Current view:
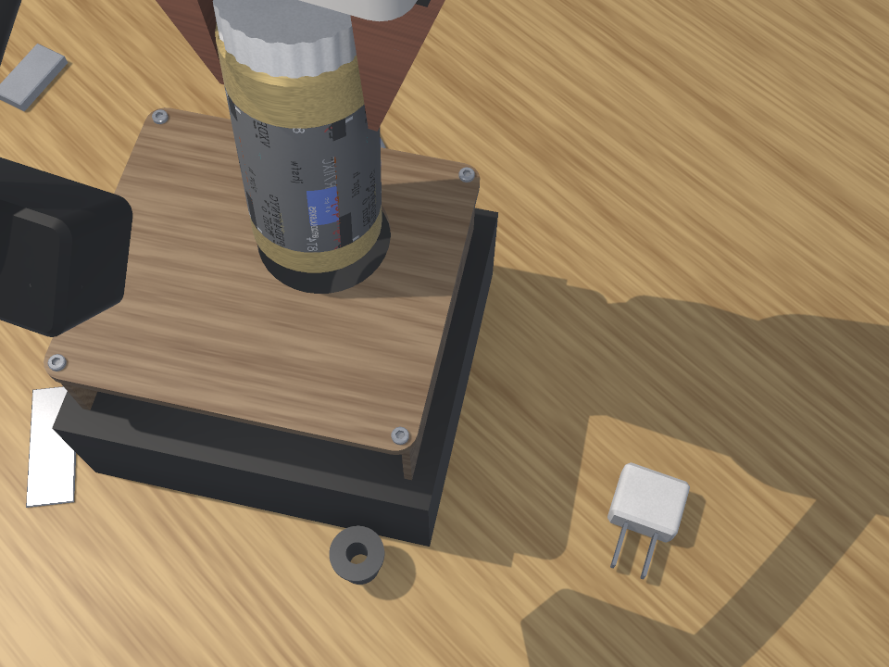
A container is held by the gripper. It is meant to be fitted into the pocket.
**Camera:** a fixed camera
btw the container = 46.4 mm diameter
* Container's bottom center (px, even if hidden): (317,223)
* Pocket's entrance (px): (323,234)
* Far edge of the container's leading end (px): (308,179)
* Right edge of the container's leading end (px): (375,215)
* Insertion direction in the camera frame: [0.00, 0.43, 0.90]
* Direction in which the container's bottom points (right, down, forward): [-0.04, 0.53, 0.84]
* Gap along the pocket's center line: 11 mm
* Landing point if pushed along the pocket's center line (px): (320,240)
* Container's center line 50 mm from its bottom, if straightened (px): (300,140)

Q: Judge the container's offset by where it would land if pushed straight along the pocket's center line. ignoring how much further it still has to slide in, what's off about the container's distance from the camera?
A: it's too close

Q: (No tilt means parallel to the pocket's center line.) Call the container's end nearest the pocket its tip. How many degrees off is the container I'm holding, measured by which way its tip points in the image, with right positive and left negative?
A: -3°

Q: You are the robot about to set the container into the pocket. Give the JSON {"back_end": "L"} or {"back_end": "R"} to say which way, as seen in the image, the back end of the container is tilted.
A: {"back_end": "R"}

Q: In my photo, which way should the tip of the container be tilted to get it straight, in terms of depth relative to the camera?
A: Away from the camera

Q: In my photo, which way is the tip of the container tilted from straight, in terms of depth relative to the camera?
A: Toward the camera
